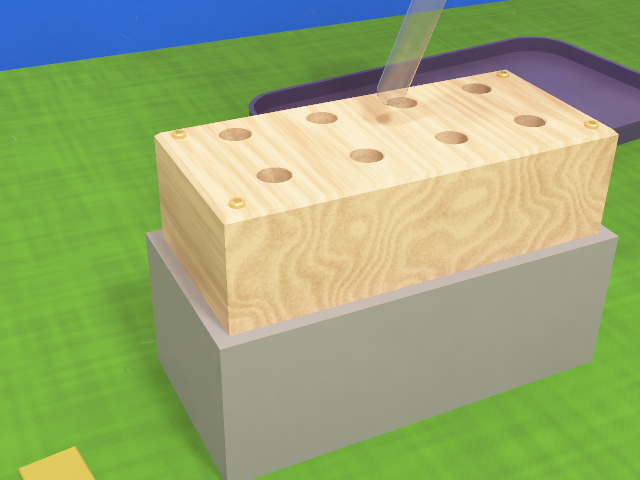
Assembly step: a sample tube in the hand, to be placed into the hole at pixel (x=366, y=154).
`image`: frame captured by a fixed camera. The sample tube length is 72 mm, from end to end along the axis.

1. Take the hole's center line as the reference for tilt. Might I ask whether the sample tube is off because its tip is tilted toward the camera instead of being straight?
No

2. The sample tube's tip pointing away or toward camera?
away

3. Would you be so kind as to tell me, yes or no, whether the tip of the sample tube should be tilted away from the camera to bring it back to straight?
No

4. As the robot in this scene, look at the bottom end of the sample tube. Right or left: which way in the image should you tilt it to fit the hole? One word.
right

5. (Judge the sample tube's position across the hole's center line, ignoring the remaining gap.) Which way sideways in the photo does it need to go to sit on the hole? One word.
left

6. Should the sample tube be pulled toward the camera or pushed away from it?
pulled
